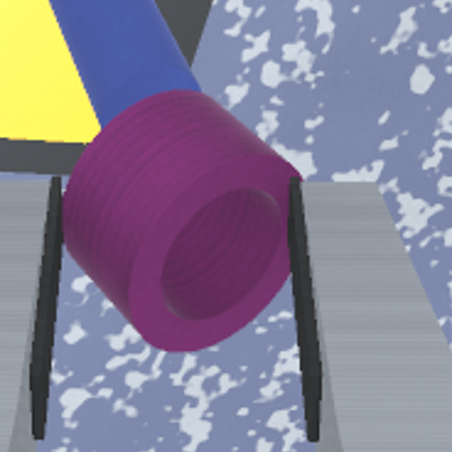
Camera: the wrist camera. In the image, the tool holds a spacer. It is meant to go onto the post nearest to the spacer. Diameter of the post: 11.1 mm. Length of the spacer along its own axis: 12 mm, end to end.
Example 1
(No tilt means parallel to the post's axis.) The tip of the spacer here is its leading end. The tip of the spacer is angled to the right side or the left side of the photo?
It is angled to the left side.

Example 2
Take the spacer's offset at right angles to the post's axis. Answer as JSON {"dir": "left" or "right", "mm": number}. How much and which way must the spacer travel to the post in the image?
{"dir": "right", "mm": 3}
